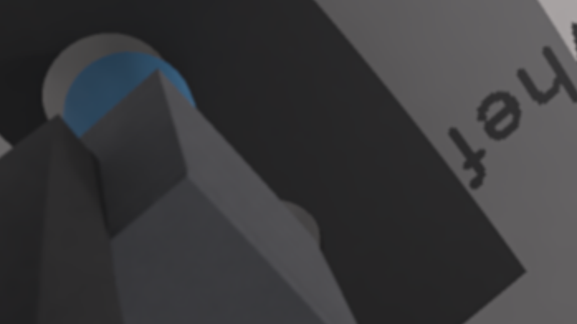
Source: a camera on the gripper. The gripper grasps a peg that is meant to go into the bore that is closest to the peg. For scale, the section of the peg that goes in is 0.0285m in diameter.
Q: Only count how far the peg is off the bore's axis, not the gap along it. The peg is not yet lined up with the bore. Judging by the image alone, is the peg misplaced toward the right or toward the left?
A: Toward the right
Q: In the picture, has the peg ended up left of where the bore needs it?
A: No
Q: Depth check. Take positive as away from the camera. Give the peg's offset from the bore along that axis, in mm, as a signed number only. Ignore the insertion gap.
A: +2.7
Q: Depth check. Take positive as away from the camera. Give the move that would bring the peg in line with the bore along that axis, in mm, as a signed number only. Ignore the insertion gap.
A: -2.7
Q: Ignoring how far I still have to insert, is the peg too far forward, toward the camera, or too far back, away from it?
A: It's too far back.
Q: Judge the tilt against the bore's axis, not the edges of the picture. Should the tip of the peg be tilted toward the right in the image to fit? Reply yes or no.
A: no
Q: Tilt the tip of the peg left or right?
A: Left
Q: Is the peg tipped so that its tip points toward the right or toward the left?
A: Its tip points toward the right.
